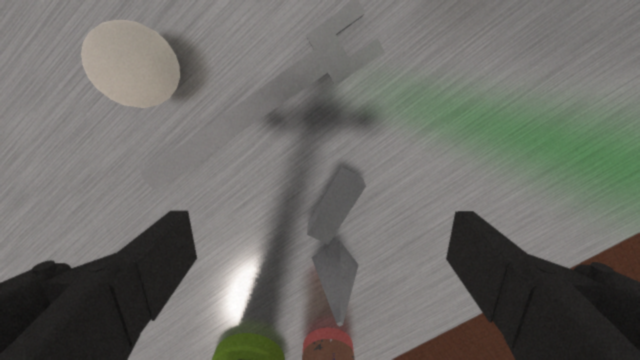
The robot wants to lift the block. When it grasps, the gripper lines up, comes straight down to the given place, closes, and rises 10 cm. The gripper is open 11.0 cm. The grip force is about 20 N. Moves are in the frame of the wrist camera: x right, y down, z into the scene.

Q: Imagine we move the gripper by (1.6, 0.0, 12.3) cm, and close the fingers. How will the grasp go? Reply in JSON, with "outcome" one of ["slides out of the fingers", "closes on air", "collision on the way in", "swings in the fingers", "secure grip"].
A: {"outcome": "closes on air"}

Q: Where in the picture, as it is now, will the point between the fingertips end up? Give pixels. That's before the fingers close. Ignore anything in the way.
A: (339, 206)

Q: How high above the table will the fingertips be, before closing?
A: 2.8 cm

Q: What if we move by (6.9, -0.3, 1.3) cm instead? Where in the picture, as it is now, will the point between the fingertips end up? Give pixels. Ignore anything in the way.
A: (466, 222)

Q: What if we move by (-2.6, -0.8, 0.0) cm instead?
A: (259, 217)

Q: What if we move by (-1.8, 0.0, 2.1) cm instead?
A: (285, 227)

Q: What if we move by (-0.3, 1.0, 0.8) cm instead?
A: (314, 255)

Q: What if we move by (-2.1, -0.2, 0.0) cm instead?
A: (273, 230)

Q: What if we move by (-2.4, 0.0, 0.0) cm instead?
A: (264, 235)

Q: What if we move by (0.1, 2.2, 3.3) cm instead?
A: (322, 263)

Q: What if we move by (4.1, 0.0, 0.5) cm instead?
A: (412, 233)
